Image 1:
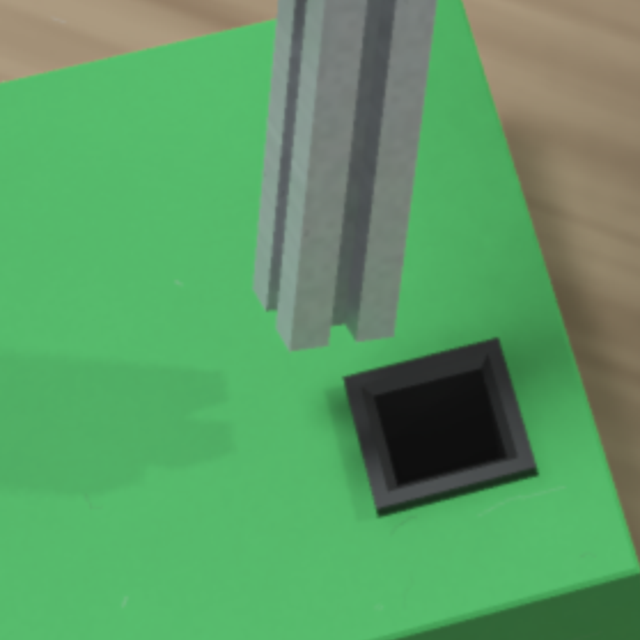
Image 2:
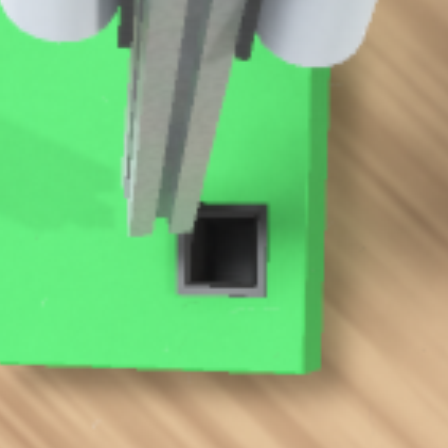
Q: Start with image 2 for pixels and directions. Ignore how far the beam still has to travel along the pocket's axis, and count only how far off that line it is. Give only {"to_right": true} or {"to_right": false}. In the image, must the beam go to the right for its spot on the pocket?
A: {"to_right": true}

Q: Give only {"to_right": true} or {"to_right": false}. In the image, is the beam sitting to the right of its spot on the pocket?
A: {"to_right": false}

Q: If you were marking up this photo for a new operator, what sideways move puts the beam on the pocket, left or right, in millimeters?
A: Right, 7.6 mm

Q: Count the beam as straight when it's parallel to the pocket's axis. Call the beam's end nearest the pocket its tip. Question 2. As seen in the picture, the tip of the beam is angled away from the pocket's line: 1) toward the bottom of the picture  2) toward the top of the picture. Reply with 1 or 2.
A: 1

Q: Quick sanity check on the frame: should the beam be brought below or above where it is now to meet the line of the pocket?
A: Below

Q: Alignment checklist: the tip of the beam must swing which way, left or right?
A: right

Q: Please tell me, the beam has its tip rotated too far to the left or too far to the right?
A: Too far to the left.

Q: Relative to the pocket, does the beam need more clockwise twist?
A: Yes.

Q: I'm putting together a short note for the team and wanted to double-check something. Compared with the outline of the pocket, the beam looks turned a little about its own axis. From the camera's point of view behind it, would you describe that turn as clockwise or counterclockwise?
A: Counterclockwise

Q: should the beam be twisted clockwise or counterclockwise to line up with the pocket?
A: clockwise
